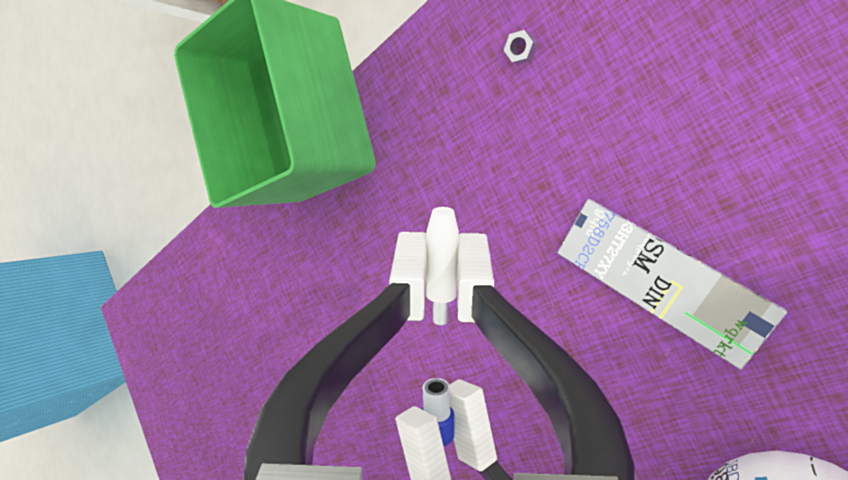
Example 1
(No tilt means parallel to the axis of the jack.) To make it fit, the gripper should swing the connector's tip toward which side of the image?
Right
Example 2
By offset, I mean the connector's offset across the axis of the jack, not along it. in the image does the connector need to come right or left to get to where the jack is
left
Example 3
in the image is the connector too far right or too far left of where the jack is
too far right
